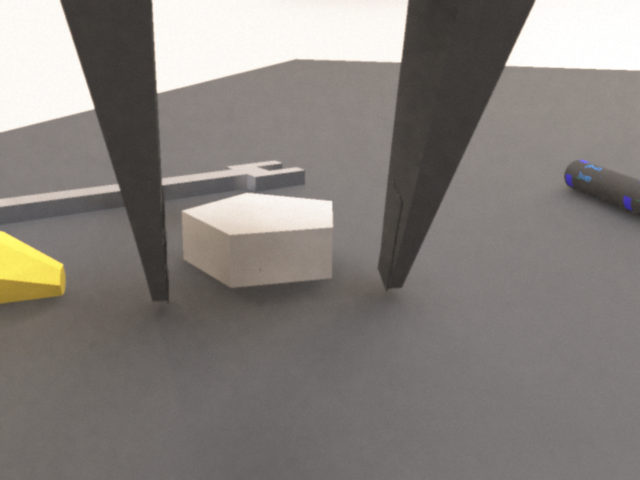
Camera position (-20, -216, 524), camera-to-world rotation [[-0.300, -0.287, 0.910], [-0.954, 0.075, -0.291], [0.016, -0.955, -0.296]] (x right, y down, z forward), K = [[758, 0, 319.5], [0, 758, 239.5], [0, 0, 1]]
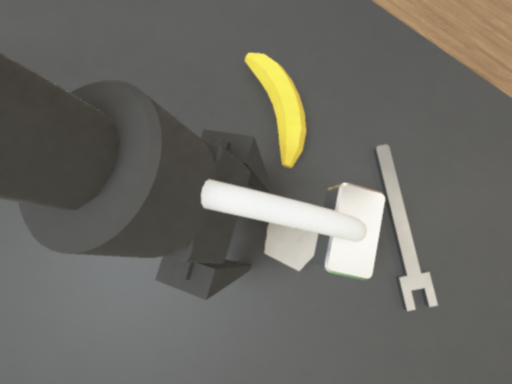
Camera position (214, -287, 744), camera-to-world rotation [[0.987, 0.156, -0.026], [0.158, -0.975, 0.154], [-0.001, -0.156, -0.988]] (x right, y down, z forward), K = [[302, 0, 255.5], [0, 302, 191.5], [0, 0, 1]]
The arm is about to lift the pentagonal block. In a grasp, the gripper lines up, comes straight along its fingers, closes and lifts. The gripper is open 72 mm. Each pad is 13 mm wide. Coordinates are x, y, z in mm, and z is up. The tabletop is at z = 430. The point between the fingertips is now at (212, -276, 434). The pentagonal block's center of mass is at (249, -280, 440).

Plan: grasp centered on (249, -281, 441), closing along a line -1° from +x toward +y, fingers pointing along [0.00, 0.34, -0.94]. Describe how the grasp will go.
It's held firmly, and lifts cleanly.
